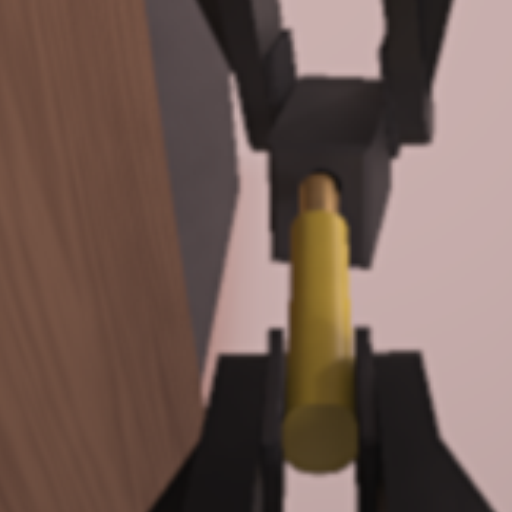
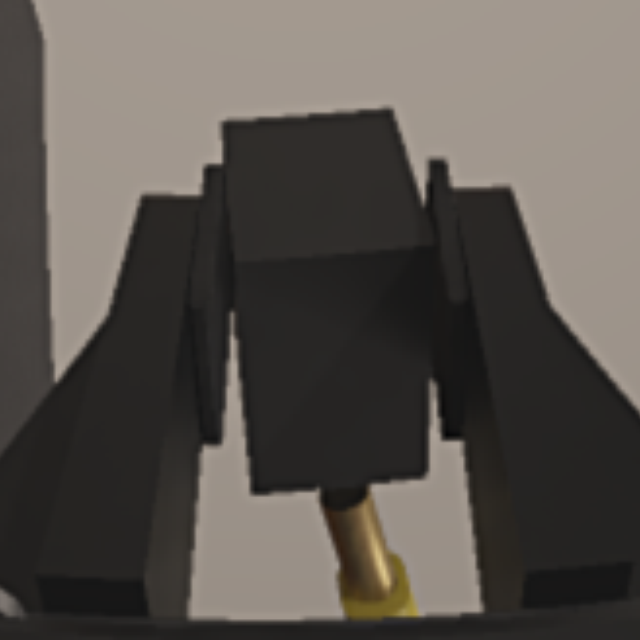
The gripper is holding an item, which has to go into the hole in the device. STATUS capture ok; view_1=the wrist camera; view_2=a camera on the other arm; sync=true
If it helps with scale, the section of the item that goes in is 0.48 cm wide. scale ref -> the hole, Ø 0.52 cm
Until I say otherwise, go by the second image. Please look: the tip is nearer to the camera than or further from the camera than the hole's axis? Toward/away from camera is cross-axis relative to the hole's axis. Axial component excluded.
nearer
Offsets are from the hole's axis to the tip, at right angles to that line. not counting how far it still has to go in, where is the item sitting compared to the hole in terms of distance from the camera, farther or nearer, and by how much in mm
nearer, 1.9 mm
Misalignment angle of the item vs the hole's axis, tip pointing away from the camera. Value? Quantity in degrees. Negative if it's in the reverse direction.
-1
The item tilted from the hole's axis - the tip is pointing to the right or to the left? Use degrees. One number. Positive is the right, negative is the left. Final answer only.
-10
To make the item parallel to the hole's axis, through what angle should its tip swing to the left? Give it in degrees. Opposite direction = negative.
-10
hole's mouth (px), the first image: (322,186)
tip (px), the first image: (318,189)
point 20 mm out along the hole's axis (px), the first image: (294,257)
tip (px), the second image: (343,492)
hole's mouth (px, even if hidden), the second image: (338,445)
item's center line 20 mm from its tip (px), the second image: (381,612)
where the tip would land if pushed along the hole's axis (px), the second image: (343,459)
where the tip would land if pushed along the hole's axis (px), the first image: (323,174)
